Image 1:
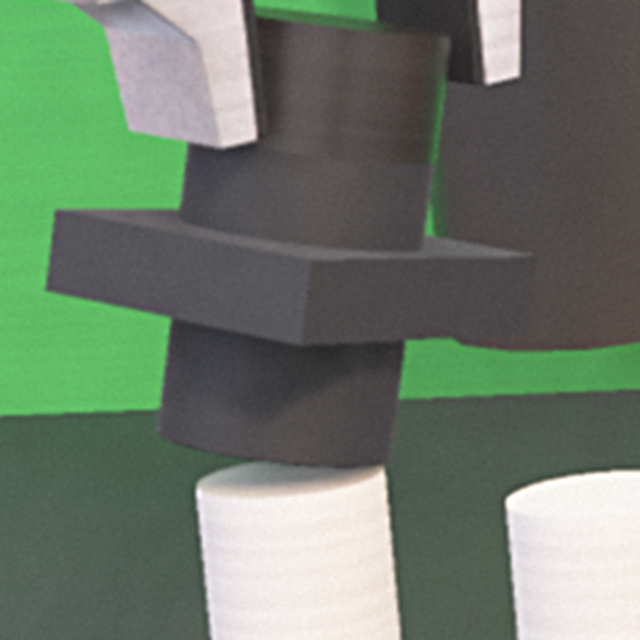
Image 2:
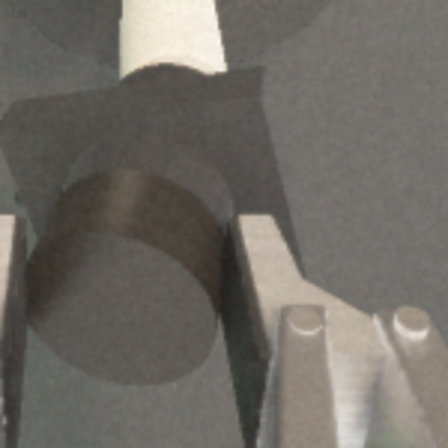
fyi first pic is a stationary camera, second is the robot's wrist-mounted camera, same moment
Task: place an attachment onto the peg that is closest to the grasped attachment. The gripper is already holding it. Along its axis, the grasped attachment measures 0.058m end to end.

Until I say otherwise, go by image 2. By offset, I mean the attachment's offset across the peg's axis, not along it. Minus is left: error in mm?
-1 mm
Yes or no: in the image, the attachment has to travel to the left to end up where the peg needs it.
No
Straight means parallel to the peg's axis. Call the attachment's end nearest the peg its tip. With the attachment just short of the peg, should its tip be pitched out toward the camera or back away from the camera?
Out toward the camera
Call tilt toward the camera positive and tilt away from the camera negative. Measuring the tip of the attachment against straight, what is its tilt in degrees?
-6°
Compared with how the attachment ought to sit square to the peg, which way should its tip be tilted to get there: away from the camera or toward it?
Toward it
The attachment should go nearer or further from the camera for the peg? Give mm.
Nearer, 4 mm.
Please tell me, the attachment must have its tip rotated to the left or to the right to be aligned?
To the left.
